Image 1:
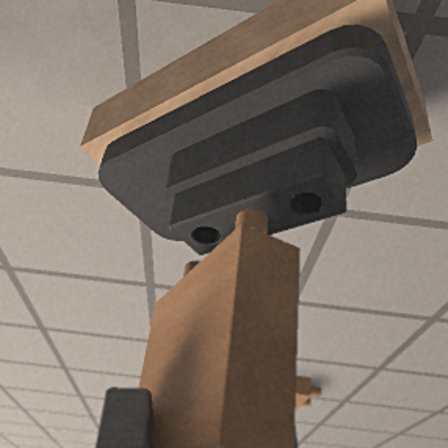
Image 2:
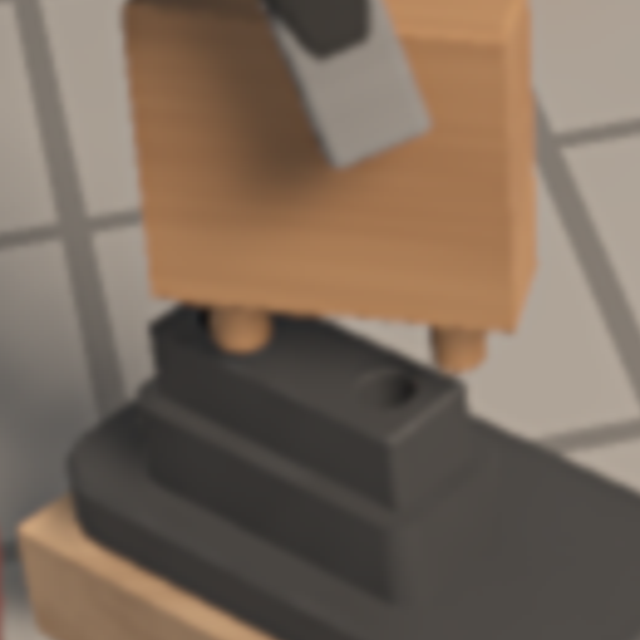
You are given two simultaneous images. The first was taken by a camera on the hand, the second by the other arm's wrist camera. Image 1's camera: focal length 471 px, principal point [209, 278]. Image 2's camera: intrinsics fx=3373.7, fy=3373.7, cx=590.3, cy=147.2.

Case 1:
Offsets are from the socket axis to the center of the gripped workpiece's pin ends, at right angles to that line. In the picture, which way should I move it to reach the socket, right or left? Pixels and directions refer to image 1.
right
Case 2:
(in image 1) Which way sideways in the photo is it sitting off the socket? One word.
left
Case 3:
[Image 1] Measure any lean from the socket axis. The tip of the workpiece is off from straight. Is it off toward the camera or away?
toward
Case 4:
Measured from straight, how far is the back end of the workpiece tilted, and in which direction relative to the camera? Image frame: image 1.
2°, away from the camera
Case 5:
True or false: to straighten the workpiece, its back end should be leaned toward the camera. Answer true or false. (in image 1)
true
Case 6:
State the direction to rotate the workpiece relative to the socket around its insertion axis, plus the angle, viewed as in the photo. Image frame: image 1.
clockwise, 28°
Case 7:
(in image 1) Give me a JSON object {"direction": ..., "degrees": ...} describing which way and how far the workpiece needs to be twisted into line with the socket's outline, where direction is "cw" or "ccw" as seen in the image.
{"direction": "cw", "degrees": 28}
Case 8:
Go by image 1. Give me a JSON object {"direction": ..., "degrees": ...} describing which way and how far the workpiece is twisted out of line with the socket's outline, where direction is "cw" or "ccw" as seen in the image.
{"direction": "ccw", "degrees": 28}
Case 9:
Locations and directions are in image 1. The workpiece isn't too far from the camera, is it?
Yes, it is.
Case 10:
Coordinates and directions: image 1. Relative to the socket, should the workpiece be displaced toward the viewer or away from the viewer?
Toward the viewer
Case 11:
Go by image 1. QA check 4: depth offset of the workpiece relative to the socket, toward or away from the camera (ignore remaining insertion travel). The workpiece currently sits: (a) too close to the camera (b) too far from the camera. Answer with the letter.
b
